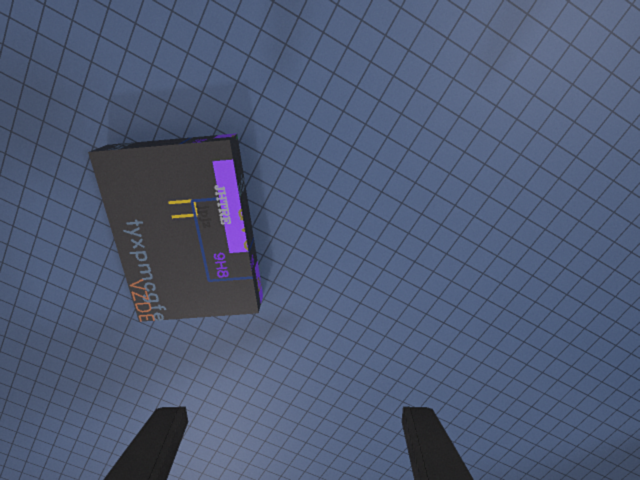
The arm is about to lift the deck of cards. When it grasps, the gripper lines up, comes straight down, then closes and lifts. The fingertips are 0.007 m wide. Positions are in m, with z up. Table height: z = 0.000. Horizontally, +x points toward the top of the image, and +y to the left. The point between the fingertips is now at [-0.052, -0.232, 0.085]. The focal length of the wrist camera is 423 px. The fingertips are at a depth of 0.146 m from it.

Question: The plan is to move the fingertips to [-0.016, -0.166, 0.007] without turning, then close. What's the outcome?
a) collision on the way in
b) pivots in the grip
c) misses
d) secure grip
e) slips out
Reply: a

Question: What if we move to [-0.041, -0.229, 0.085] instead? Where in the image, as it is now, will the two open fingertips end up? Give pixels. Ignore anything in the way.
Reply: [176, 388] and [397, 388]

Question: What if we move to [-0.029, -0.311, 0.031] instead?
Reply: [397, 280] and [565, 280]

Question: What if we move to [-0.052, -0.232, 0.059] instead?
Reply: [206, 365] and [391, 365]
